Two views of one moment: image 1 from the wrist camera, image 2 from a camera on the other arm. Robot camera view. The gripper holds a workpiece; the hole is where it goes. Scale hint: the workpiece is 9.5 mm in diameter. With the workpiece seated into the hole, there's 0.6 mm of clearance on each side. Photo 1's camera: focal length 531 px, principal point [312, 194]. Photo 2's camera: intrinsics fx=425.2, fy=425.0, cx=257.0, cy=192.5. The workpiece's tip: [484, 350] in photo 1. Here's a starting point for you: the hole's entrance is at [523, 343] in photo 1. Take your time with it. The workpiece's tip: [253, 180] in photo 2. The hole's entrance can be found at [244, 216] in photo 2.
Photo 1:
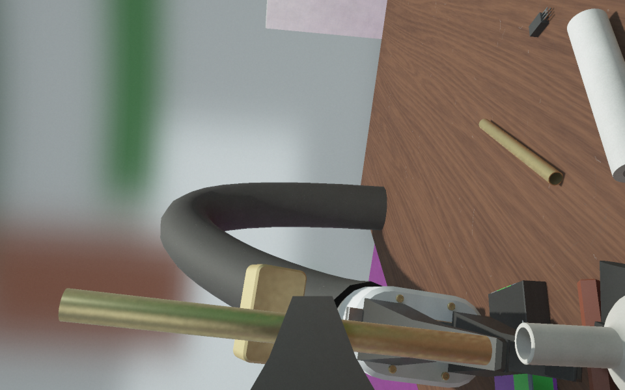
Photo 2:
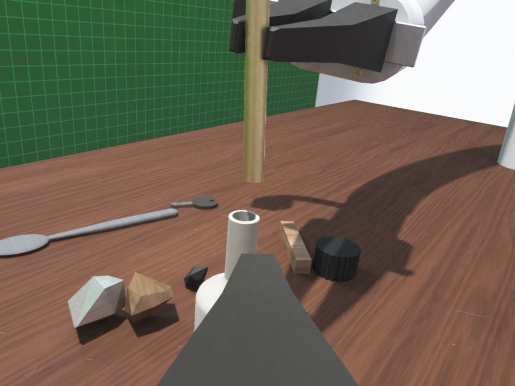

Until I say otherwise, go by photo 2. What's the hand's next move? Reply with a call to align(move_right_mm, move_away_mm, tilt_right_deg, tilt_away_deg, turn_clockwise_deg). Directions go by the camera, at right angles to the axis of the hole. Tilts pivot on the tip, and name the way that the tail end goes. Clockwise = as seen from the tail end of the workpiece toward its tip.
align(-2.6, -4.7, 4, -6, 0)
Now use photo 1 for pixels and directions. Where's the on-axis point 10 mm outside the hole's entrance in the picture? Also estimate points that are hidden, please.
[495, 341]
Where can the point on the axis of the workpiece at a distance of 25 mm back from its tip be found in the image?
[413, 342]
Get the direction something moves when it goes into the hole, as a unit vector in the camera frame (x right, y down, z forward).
[0.99, 0.07, 0.08]
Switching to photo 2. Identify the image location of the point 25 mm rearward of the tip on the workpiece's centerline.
[254, 122]
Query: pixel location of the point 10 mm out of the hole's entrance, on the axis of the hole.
[246, 195]
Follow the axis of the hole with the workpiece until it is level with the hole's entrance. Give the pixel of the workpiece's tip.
[250, 212]
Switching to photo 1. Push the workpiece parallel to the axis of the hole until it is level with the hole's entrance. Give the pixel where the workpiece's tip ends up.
[530, 352]
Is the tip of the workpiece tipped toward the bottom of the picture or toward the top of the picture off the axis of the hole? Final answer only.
down
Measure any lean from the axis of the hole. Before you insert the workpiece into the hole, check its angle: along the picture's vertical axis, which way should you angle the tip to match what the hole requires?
Up
